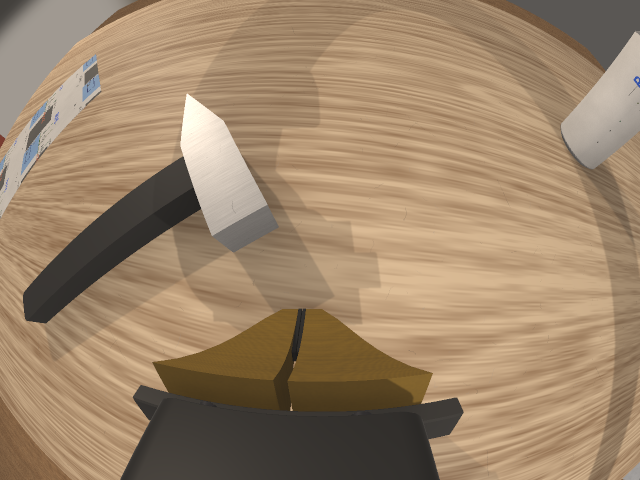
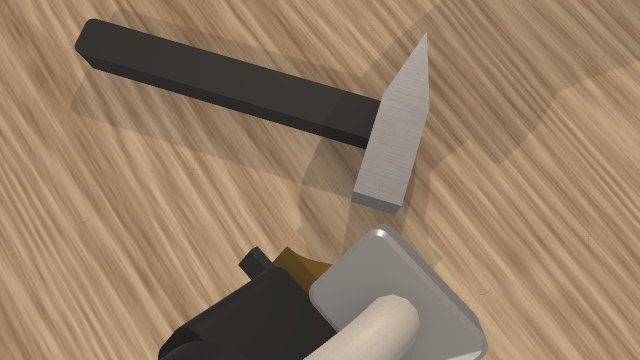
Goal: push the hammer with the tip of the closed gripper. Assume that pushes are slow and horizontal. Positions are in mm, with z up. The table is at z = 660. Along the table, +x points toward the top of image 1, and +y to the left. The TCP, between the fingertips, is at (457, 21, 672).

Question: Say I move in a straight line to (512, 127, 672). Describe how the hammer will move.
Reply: It slides, and turns clockwise by about 25° (seen from above).

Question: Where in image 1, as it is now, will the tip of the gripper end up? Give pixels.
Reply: (127, 201)

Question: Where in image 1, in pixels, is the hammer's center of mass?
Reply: (201, 177)

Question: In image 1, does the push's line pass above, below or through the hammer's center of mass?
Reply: Below it
